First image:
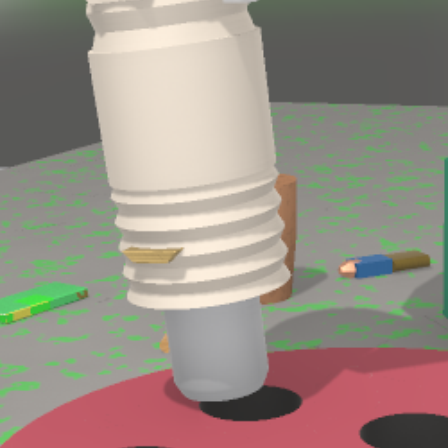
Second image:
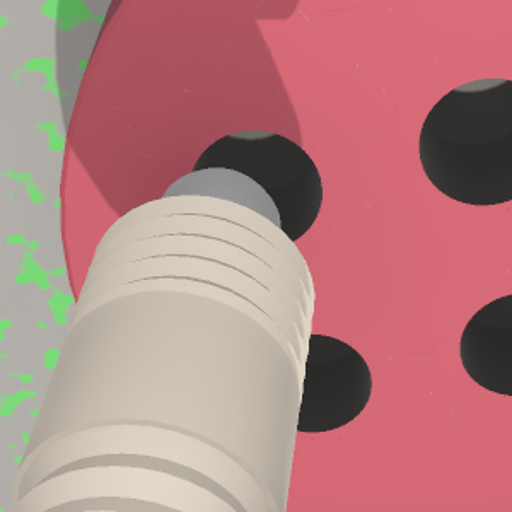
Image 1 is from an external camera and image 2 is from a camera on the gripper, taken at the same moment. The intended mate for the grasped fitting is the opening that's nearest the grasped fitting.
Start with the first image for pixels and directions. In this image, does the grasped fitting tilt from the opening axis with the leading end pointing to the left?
no

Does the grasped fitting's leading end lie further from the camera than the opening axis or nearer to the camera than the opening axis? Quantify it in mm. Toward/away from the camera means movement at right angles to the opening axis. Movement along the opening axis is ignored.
further, 2.3 mm

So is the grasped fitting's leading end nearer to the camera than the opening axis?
no

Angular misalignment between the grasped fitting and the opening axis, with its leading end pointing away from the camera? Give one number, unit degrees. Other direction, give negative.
0

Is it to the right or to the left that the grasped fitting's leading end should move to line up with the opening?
right
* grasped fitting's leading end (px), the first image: [223, 387]
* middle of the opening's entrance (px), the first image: [250, 402]
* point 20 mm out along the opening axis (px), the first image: [246, 309]
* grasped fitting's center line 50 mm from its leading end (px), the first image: [189, 146]
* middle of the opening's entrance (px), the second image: [255, 192]
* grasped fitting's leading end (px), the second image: [221, 214]
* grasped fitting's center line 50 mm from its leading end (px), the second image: [172, 415]
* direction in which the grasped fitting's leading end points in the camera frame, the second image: [0.08, -0.67, 0.74]
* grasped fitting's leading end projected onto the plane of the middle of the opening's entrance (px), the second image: [222, 206]
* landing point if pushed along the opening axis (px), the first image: [223, 399]
